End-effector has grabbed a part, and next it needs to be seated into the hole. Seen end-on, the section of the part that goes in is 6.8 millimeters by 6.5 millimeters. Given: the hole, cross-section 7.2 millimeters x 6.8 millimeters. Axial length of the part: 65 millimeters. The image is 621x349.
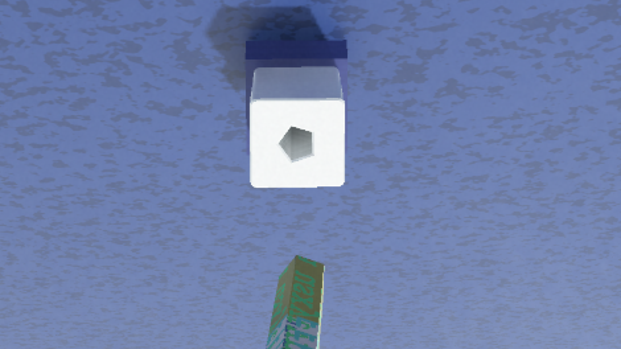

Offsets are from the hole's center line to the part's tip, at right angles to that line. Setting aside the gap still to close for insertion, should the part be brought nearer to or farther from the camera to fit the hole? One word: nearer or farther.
nearer
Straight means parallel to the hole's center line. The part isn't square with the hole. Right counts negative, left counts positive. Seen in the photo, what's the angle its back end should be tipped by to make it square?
-4°
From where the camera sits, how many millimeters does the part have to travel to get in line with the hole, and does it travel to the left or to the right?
1 mm, to the left
